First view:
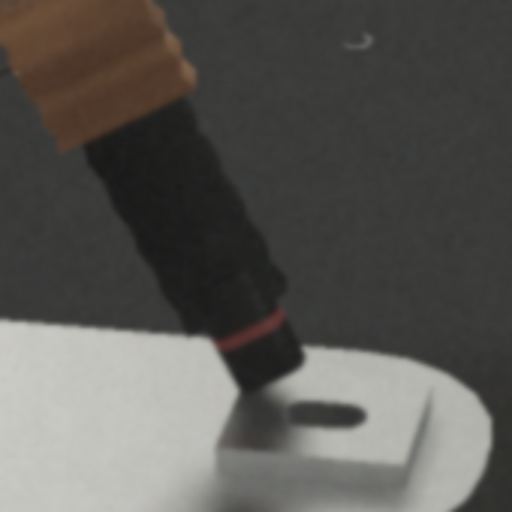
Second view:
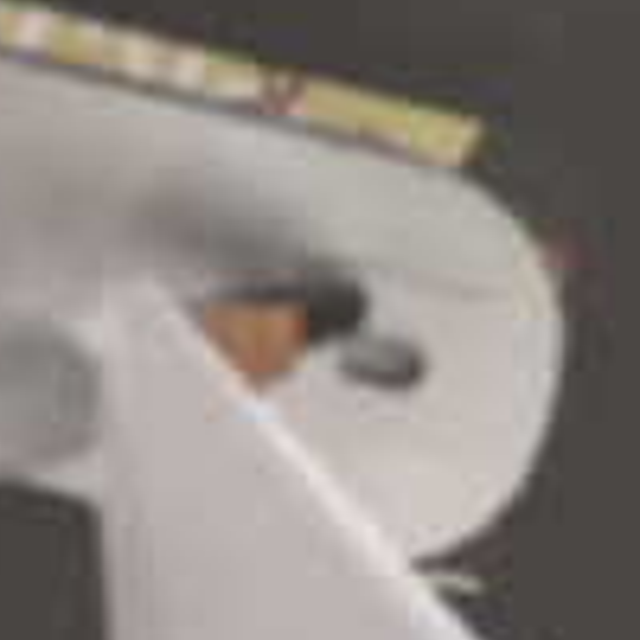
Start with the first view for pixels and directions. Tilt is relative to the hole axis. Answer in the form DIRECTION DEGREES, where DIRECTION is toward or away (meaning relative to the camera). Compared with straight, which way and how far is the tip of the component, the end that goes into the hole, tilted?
toward 4
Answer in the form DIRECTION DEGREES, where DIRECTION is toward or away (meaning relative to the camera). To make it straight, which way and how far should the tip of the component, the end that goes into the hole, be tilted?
away 4
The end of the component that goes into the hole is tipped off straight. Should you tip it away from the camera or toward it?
away
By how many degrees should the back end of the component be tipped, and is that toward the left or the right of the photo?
24°, toward the right.
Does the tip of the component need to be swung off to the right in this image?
No.
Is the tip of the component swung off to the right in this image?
Yes.
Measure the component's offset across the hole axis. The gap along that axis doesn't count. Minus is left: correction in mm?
3.7 mm
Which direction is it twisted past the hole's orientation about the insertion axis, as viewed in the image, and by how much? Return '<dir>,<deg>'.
counterclockwise,15
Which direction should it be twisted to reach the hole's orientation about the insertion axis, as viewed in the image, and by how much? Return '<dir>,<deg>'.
clockwise,15
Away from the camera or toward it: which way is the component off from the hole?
away
